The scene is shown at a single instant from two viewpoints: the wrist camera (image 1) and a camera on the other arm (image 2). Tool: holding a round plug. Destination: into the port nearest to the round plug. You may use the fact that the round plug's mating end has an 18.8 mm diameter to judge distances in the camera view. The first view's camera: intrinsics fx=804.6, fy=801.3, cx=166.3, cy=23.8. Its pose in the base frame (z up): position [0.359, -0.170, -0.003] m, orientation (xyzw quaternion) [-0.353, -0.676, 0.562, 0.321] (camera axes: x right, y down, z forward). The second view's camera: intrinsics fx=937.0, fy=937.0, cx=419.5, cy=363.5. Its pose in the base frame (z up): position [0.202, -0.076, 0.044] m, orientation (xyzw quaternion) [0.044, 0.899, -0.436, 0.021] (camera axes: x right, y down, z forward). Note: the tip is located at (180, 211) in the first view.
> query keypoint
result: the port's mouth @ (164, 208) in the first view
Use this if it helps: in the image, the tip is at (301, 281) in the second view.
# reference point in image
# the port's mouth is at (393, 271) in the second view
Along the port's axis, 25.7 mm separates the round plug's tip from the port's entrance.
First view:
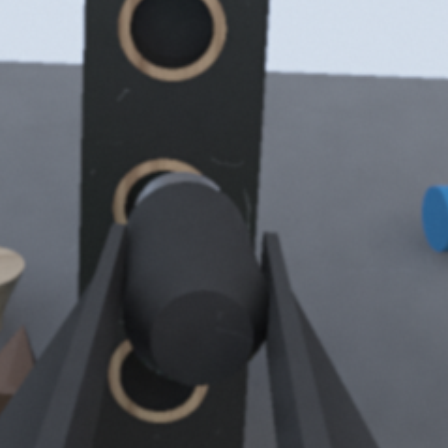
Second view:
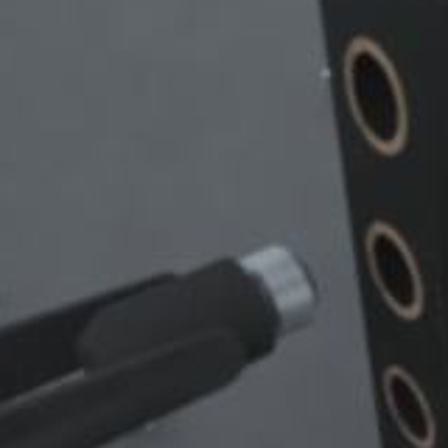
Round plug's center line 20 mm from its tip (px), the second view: (221, 318)
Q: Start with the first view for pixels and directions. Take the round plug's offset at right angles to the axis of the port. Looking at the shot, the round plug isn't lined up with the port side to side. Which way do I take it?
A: Left
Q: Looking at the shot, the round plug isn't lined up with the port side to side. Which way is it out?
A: Right
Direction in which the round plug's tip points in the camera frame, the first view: [-0.05, -0.15, 0.99]
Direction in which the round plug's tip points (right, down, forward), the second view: [0.77, -0.43, 0.47]
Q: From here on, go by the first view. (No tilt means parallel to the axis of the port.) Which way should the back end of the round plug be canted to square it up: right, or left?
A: It should be canted left.
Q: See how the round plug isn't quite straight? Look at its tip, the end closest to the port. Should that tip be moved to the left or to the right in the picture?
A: Right
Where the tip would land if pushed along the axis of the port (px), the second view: (399, 241)
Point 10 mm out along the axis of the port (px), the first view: (162, 226)
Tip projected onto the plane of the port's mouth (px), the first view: (184, 168)
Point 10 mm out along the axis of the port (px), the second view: (358, 286)
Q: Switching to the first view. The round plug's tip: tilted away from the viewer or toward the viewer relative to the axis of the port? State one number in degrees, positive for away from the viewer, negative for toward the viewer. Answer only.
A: 1
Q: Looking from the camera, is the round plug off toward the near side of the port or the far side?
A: Near side
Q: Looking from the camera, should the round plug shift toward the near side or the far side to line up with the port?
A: Far side
